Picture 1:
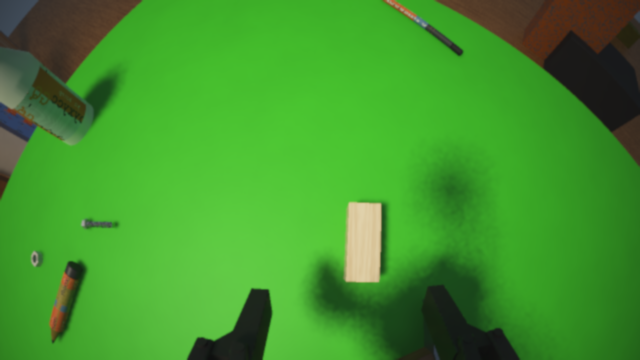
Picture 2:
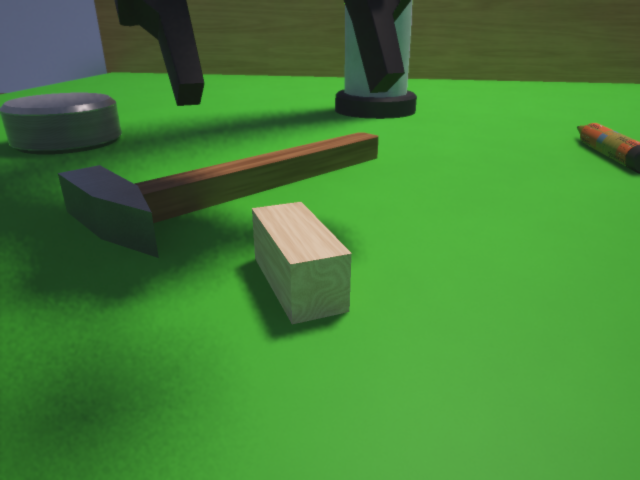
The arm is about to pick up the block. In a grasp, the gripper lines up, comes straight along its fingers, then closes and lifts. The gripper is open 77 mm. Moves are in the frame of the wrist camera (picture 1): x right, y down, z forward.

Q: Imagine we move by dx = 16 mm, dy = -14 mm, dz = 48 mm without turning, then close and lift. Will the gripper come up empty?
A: Yes.

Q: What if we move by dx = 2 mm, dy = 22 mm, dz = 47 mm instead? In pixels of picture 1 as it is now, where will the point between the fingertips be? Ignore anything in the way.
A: (344, 303)

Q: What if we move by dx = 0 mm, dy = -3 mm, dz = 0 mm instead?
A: (349, 298)
